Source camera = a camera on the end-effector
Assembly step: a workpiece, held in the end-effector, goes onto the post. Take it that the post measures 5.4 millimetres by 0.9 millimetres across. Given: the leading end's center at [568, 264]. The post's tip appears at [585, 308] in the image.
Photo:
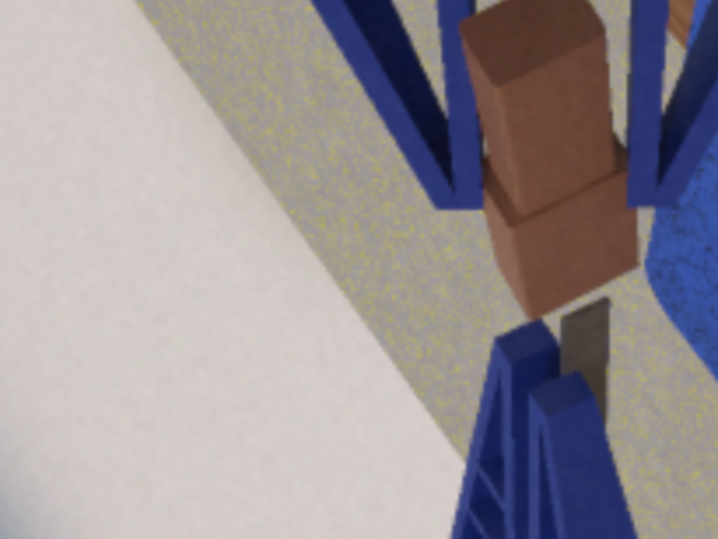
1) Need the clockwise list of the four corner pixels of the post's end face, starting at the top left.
[559, 316], [607, 294], [611, 300], [563, 322]
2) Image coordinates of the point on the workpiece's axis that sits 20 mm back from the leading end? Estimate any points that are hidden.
[553, 166]
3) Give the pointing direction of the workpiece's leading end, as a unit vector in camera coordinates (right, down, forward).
[0.05, 0.35, 0.94]
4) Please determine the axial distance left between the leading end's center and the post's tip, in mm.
12.9 mm
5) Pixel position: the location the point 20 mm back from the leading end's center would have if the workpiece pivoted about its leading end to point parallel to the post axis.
[568, 125]
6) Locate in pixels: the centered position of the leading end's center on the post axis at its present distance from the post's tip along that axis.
[586, 230]
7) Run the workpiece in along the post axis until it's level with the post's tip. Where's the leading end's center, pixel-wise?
[568, 341]
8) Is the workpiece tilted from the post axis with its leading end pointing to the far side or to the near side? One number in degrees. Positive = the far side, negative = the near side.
11.1
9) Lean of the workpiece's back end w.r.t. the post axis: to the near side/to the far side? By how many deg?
near side, 11.1°
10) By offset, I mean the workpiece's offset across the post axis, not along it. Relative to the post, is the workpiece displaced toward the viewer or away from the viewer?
Toward the viewer
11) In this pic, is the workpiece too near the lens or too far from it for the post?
Too near
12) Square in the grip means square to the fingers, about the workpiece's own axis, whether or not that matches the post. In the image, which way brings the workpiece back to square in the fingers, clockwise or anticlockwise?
clockwise
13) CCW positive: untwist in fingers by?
-27.4°
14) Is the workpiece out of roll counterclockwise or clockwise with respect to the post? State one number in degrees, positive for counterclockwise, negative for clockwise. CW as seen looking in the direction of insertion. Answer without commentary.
-0.9
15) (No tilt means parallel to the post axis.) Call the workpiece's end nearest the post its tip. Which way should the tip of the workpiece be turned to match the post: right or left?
Left
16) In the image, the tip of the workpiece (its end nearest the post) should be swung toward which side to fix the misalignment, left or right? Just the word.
left
